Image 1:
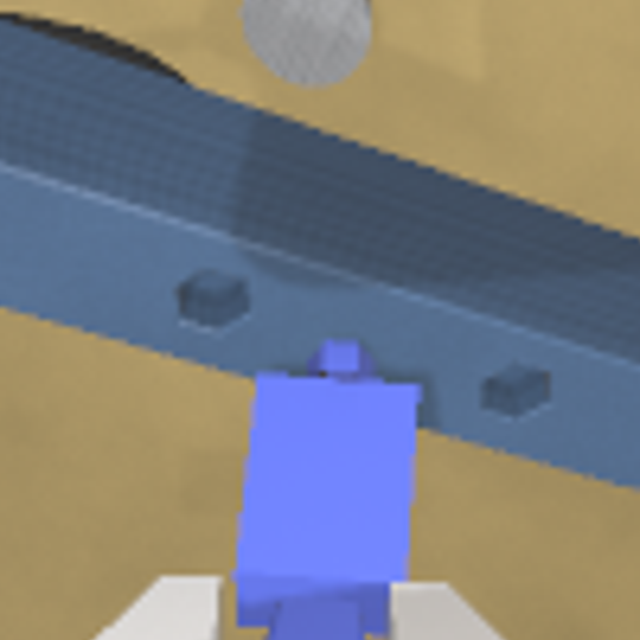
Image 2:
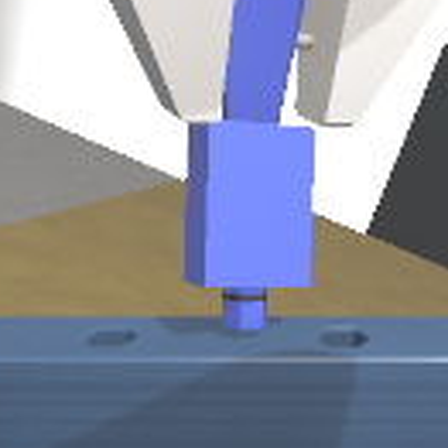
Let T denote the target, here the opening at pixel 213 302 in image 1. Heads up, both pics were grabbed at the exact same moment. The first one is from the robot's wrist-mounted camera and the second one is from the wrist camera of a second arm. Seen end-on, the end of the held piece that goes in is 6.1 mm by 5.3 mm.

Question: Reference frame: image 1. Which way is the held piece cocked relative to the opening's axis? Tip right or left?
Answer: right
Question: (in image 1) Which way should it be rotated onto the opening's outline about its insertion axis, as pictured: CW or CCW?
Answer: CW
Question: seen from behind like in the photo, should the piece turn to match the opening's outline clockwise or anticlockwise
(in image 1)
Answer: clockwise
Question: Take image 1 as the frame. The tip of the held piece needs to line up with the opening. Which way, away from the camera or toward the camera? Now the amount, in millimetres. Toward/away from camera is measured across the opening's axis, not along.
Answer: toward, 6.8 mm
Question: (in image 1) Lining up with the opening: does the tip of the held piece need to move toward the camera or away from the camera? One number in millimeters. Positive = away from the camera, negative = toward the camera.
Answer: -6.8
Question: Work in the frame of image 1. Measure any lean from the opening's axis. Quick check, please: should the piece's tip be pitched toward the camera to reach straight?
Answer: No
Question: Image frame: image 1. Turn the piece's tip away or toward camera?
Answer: away
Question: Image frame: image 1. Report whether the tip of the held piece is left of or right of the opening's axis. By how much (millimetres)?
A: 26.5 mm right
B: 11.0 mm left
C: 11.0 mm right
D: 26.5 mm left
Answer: C
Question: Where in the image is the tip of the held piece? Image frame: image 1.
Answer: (341, 358)
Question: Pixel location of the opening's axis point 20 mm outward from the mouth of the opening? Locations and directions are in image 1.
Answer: (219, 463)
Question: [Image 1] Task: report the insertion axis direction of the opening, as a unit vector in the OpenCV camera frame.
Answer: [-0.06, -0.76, 0.65]
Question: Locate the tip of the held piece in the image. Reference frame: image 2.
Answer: (243, 326)
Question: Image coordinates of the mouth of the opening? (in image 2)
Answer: (342, 336)
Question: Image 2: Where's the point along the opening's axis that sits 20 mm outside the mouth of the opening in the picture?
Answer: (346, 183)
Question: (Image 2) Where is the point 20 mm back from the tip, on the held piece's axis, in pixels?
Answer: (249, 171)
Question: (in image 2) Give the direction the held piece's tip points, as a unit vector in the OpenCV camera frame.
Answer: [-0.04, 0.99, 0.15]
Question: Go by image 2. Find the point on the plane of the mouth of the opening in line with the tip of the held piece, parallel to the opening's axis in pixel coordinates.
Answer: (244, 332)
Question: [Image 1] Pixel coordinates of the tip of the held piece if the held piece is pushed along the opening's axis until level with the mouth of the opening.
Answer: (341, 352)
